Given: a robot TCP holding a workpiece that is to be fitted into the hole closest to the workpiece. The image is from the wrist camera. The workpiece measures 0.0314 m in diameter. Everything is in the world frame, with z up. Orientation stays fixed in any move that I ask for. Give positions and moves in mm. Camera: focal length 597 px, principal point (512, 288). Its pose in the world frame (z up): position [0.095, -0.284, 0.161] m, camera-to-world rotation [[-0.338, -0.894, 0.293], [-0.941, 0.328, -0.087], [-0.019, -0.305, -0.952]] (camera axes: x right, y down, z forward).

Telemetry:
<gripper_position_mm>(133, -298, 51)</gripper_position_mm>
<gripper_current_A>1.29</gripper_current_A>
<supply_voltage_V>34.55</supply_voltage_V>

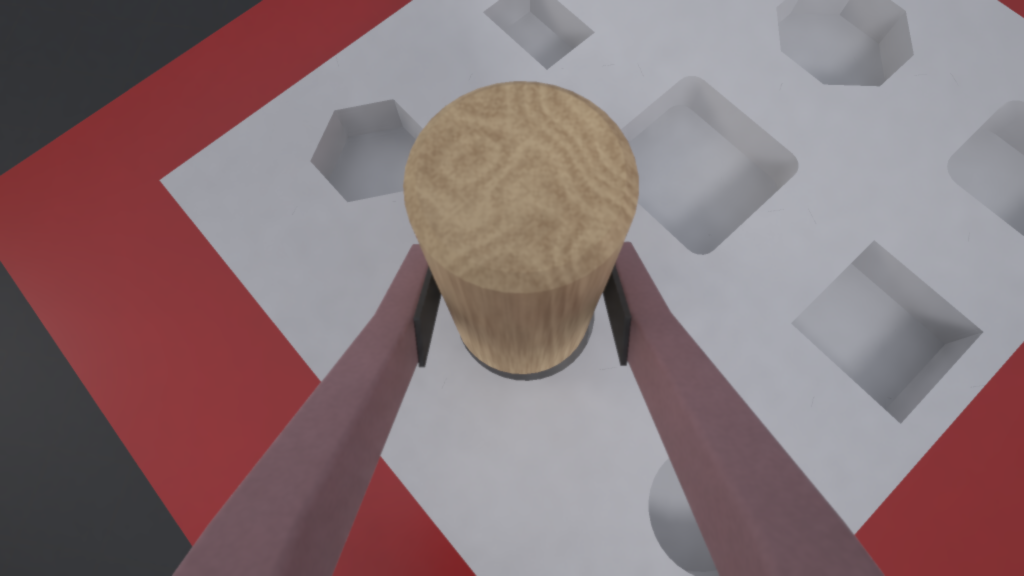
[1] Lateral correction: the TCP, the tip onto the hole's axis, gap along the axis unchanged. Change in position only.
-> (0, -1, 0)

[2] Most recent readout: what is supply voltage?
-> 34.55 V
